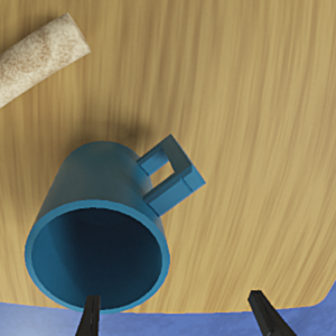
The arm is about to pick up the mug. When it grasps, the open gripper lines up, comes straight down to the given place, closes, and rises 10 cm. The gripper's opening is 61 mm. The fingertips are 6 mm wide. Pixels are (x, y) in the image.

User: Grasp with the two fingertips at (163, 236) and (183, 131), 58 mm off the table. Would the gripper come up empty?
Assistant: Yes.
